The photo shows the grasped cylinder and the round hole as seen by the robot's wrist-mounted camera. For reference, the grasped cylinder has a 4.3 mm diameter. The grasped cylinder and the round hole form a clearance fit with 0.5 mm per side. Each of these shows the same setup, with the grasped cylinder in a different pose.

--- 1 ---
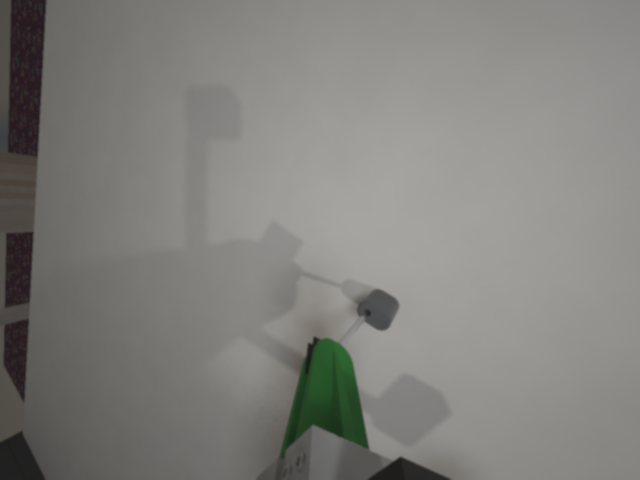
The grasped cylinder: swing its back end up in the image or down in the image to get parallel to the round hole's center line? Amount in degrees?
0.0 degrees
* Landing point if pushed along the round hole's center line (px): (367,312)
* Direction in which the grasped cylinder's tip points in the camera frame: [0.45, -0.09, 0.89]

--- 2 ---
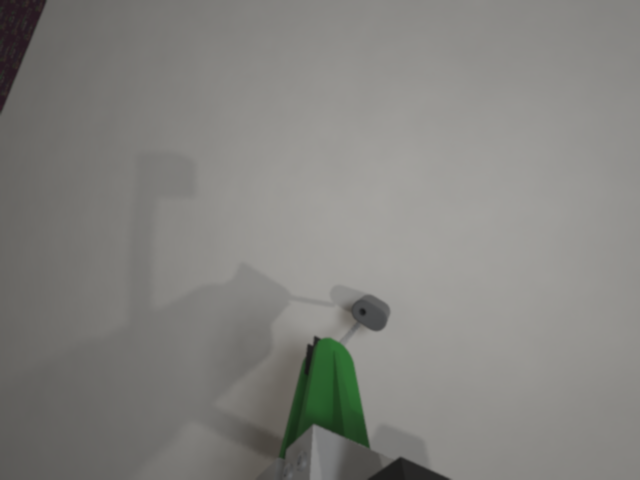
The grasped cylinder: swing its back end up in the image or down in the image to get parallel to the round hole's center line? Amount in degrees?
Up, 5.2 degrees
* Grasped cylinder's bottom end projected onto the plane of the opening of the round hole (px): (358,324)
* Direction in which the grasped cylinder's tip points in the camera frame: [0.40, 0.01, 0.92]

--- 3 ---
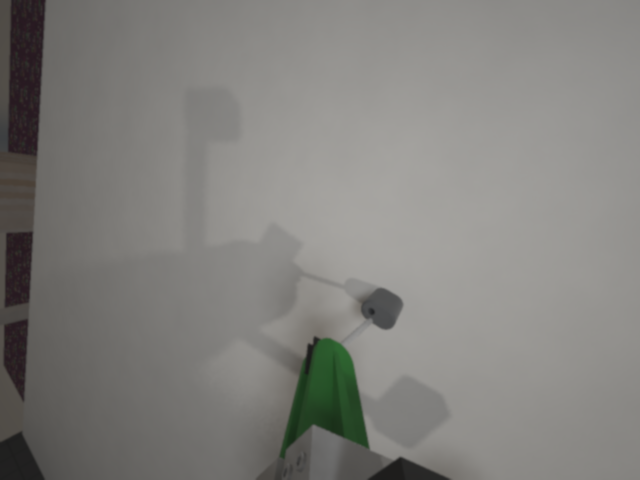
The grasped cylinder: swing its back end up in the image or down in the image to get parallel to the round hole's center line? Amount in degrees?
Down, 0.7 degrees
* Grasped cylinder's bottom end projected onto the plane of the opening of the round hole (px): (374,315)
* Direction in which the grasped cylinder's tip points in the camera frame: [0.55, -0.07, 0.83]

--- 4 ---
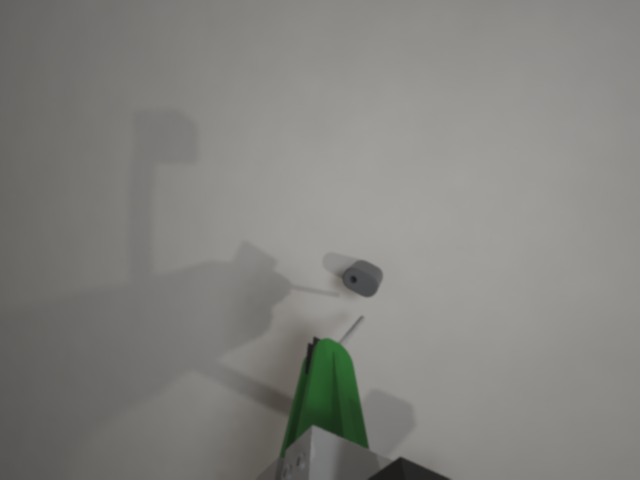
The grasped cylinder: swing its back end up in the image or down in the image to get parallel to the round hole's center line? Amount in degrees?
Up, 0.8 degrees
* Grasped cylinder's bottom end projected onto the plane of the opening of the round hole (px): (362,317)
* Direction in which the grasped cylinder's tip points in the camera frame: [0.45, -0.09, 0.89]

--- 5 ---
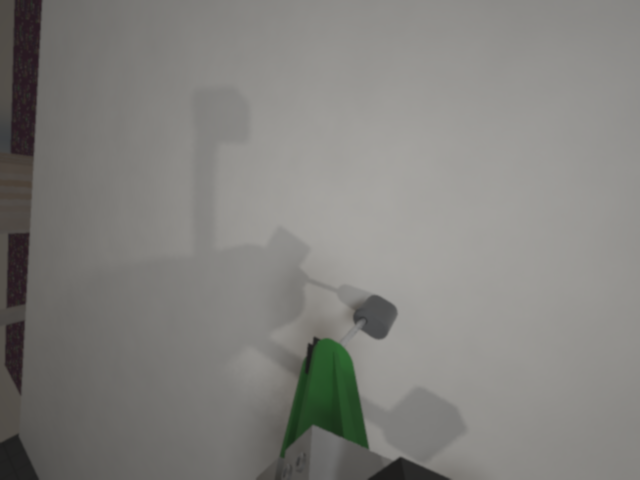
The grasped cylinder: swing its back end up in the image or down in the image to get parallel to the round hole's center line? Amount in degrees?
Down, 1.3 degrees
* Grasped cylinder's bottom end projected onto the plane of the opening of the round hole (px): (363,320)
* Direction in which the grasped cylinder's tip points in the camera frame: [0.47, -0.06, 0.88]

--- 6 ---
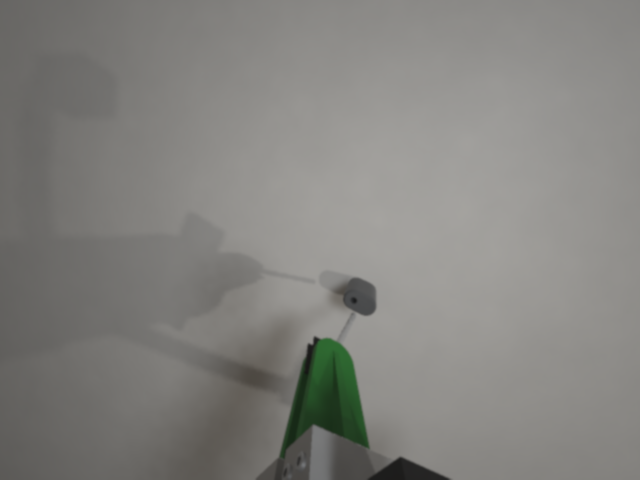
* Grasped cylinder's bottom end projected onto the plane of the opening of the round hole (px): (355,306)
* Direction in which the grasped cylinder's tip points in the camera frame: [0.34, -0.12, 0.93]

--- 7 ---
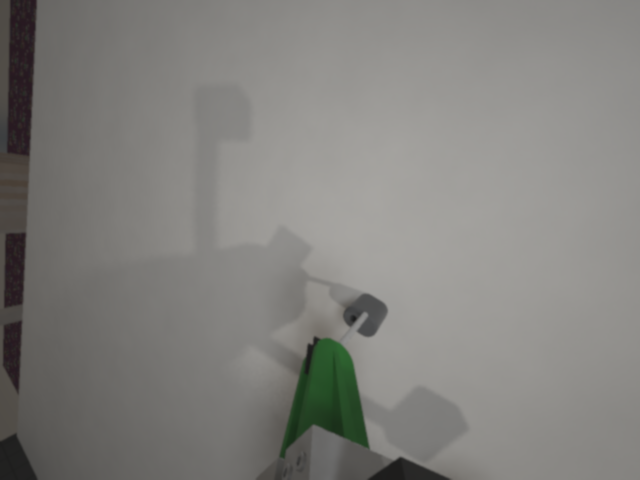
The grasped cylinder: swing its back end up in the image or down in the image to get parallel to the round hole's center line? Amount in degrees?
Up, 3.1 degrees
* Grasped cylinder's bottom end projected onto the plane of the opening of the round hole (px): (365,314)
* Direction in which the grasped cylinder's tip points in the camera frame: [0.48, -0.14, 0.86]

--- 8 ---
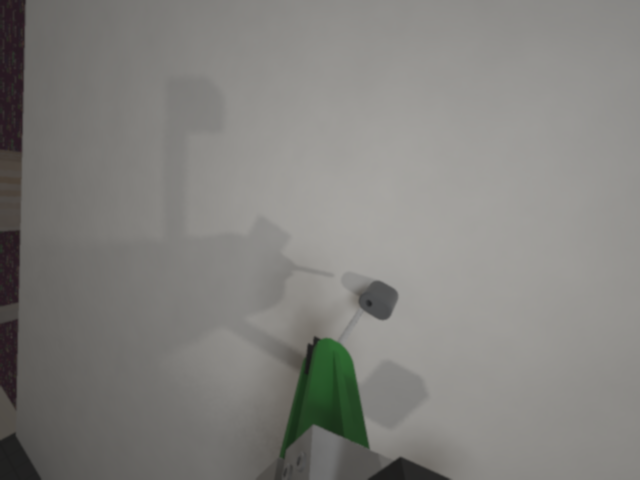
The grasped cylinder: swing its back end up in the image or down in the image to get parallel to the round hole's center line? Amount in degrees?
Up, 4.3 degrees
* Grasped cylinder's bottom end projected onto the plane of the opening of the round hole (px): (367,302)
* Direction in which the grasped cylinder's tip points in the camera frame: [0.42, -0.19, 0.89]
